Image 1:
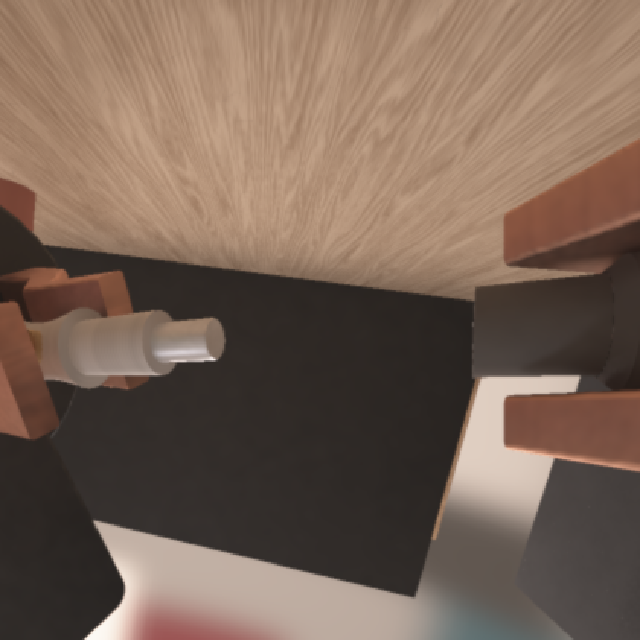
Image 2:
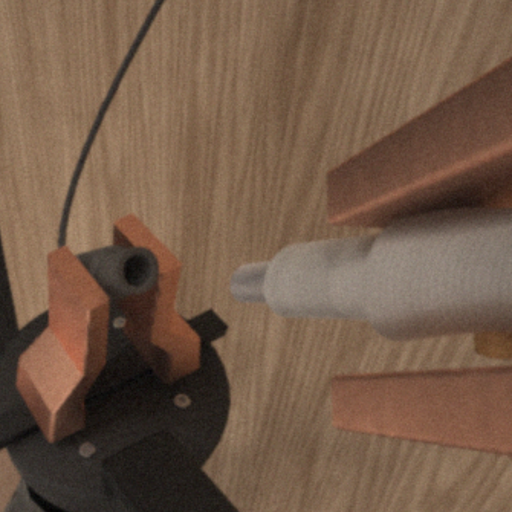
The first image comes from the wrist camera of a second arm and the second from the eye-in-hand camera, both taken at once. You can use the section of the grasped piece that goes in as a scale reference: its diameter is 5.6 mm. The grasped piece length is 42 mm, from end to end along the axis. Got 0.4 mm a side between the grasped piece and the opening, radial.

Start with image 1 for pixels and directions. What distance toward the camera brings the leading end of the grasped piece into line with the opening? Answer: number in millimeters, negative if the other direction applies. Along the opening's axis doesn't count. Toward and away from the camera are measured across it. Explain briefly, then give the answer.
Image 1: tip at (215, 339), opening at (473, 332)
Image 2: tip at (245, 283), opening at (138, 270)
Let g be the gap along the axis, d the offset away from image 1's camera, and s the offset downward in image 1
s ≈ -1.2 mm
In image 1 it looks 28.3 mm out along the axis: 1.0 g + 0.01 d = 28.3
In image 2 it looks 3.7 mm across the axis (down is positive): -0.99 d + 0.15 s = 3.7
Solving: g = 28.3 mm, d = -3.9 mm
Answer: -3.9
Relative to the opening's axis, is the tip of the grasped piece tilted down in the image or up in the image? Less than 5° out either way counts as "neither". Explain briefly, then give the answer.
Tip at (215, 339)
30 mm back along its center line: (58, 350)
If it were straight, that would be at (58, 350)
The difference has a component of 0.0 px down in the image
At about 5.98 px/mm, that's 0.0 / 5.98 = 0.0 mm
Its back end leans asin(0.0 / 30) = 0° that way
Answer: neither
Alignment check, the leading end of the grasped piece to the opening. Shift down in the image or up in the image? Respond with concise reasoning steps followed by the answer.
Tip at (215, 339), opening at (473, 332)
Gap along the axis ≈ 28.4 mm
Pushed straight in, it lands at (474, 320)
Its miss has a component of 12.4 px up in the image
Scale that way ≈ 10.05 px/mm
Offset = 12.4 / 10.05 = 1.2 mm
Answer: down
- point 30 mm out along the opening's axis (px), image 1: (218, 348)
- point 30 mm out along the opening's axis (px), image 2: (243, 257)
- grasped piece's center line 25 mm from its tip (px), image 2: (440, 274)
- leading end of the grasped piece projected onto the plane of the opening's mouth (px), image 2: (147, 287)
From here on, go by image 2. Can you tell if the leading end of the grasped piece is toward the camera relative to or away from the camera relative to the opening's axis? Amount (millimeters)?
away, 2.0 mm
